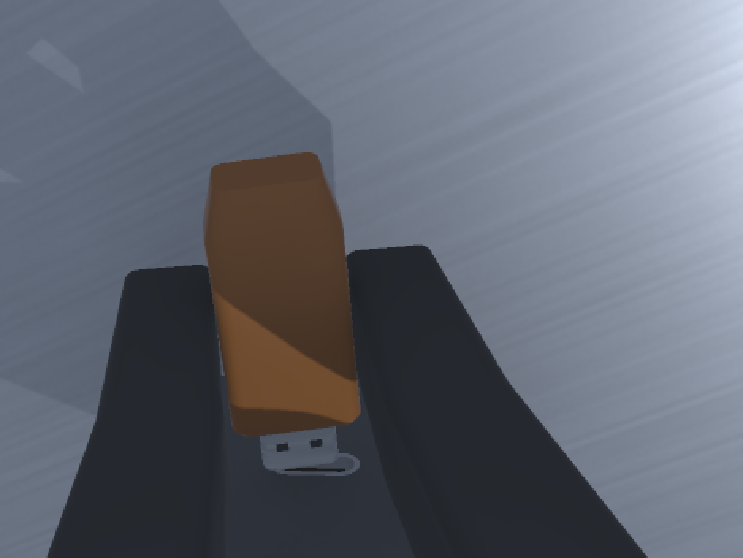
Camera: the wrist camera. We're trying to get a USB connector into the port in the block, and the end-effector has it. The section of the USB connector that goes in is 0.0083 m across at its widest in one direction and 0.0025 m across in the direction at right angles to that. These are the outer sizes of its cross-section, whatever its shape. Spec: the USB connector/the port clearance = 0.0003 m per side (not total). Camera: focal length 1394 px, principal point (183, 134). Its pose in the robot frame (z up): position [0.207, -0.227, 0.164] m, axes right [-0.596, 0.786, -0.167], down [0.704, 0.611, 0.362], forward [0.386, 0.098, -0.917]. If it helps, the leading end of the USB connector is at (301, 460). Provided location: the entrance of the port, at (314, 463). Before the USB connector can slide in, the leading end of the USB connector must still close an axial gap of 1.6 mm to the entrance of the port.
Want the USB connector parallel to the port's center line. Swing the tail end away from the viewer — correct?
yes
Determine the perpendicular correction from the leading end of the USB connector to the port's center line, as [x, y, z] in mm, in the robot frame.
[-0.8, 0.9, -1.8]
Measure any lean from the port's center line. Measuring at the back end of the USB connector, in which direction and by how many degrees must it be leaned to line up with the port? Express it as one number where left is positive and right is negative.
-2°
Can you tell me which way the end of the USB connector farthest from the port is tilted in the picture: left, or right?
Left
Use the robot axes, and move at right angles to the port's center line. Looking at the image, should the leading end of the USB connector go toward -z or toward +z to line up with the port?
-z
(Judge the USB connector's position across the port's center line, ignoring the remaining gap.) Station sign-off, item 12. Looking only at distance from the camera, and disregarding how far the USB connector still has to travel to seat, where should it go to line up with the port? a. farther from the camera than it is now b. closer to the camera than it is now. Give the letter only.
a
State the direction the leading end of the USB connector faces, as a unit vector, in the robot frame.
[0.72, 0.68, -0.14]
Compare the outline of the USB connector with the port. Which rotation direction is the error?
Counterclockwise
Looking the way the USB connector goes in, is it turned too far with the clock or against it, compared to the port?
Against it
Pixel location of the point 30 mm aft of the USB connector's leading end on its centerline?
(272, 232)
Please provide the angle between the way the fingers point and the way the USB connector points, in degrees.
82 degrees
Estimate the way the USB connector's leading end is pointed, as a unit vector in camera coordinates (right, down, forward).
[0.13, 0.87, 0.47]
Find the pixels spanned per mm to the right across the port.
9.0
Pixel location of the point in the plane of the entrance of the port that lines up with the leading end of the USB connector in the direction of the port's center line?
(301, 473)
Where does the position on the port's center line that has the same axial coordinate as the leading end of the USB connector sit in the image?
(313, 451)
